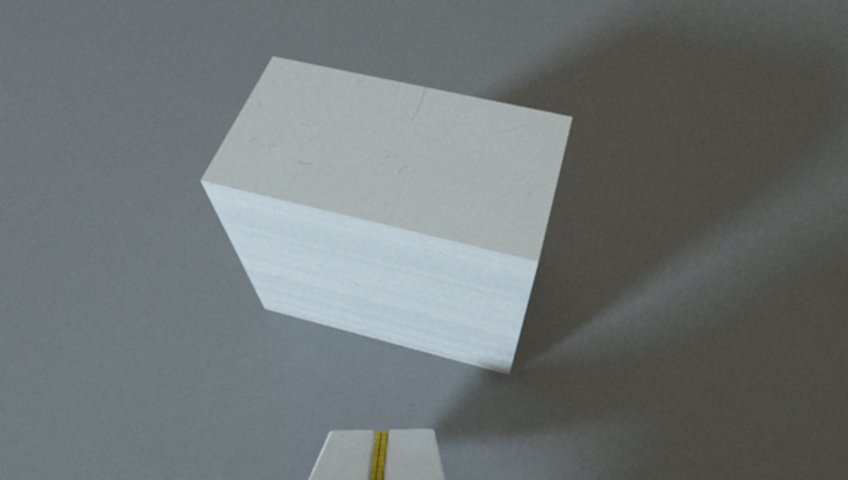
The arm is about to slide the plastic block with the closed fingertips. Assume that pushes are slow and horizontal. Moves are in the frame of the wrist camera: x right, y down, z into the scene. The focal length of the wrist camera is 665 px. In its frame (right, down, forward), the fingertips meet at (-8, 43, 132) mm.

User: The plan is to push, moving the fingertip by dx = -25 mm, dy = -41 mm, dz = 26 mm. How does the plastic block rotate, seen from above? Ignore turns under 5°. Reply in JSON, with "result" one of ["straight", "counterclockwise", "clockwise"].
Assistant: {"result": "clockwise"}

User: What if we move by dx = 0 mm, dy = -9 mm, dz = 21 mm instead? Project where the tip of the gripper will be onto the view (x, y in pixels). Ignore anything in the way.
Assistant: (388, 387)

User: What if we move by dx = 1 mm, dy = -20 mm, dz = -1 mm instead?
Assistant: (386, 357)

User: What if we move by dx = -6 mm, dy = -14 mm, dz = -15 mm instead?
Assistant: (345, 408)
